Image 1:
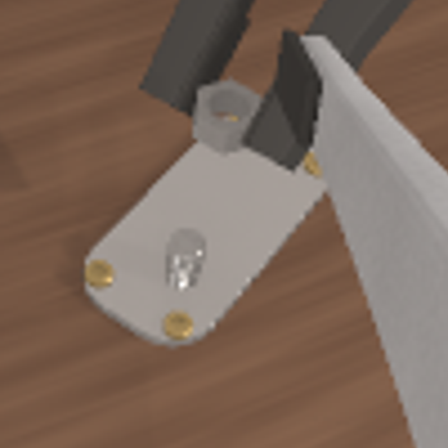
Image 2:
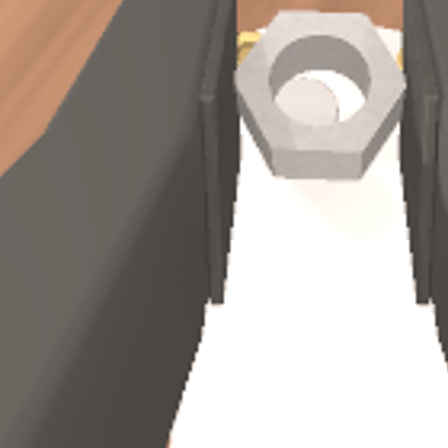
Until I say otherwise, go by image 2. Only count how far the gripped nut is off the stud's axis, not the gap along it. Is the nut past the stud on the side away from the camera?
No

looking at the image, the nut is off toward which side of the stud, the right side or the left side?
the right side

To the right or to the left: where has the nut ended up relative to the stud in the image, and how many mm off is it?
To the right, 2 mm
